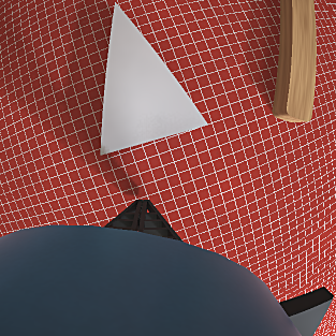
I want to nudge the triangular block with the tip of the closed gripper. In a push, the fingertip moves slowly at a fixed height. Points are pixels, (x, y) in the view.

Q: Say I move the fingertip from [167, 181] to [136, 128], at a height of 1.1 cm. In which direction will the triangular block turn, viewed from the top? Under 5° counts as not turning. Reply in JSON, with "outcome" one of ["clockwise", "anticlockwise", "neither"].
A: {"outcome": "clockwise"}
